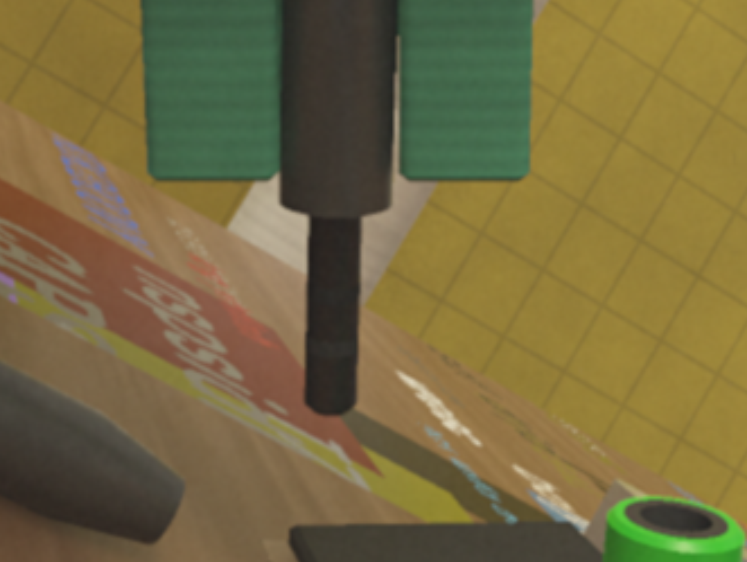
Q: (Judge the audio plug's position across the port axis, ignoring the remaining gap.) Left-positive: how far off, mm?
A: 22 mm
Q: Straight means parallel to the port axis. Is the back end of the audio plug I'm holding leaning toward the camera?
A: Yes.
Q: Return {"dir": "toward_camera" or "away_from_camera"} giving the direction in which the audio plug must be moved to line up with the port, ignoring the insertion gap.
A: {"dir": "toward_camera"}
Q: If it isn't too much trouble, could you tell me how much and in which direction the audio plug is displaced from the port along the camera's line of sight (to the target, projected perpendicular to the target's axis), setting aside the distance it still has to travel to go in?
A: 12 mm away from the camera
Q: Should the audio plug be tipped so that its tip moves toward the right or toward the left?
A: Its tip should move toward the left.
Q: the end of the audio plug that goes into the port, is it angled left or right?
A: right
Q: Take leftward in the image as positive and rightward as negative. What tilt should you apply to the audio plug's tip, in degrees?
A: 3°
